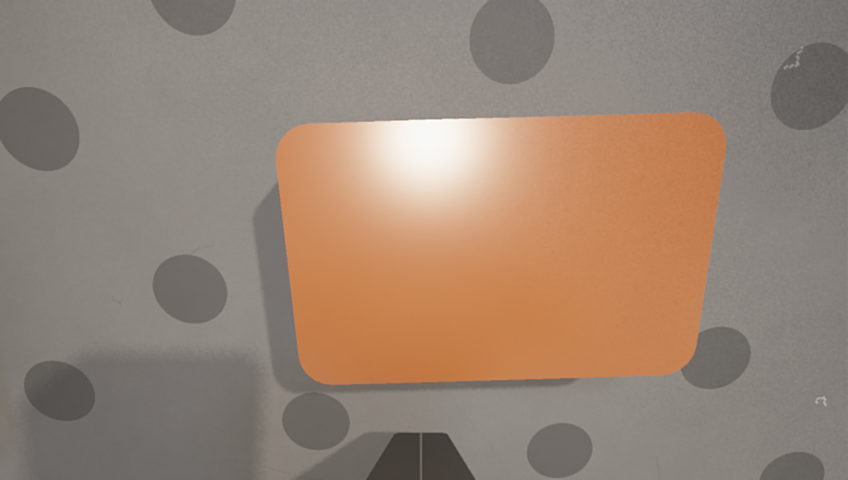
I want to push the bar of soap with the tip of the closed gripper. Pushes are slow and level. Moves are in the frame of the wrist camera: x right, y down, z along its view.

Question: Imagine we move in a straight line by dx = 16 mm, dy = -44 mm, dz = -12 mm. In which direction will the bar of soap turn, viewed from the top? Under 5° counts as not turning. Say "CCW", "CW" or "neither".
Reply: neither
